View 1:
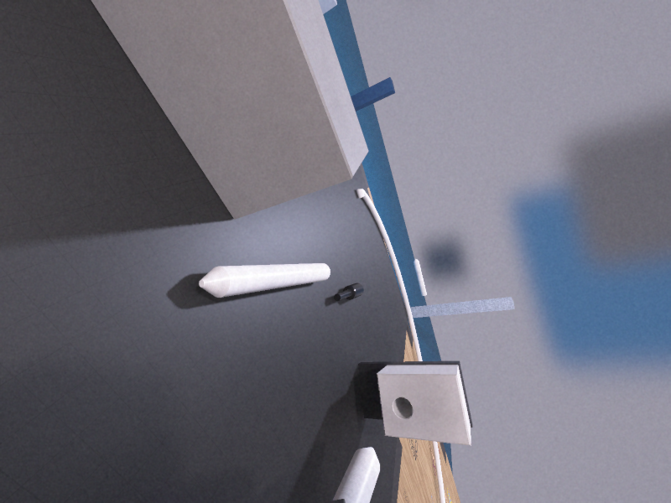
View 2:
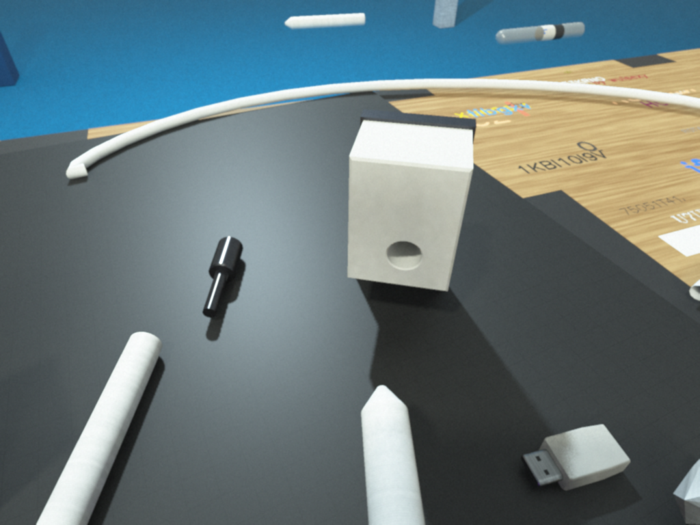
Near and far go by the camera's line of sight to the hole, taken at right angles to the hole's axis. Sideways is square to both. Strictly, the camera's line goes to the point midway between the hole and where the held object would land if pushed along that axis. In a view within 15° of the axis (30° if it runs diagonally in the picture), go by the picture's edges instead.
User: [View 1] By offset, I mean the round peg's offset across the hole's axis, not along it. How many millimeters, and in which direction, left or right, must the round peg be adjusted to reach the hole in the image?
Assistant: 1.8 mm, right
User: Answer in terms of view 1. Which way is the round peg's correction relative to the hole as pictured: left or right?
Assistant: Right
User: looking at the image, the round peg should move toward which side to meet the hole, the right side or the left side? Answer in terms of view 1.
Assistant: the right side
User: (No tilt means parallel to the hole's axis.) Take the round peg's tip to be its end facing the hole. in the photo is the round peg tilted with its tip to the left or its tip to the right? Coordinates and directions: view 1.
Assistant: left
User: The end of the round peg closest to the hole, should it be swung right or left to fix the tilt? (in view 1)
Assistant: It should be swung right.
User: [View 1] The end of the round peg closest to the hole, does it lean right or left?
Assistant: It leans left.
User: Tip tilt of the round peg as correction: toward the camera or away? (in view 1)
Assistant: As correction, the tip should be tilted 11° away from the camera.
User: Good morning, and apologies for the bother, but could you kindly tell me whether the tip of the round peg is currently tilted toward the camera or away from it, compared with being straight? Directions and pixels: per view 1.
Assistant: Toward
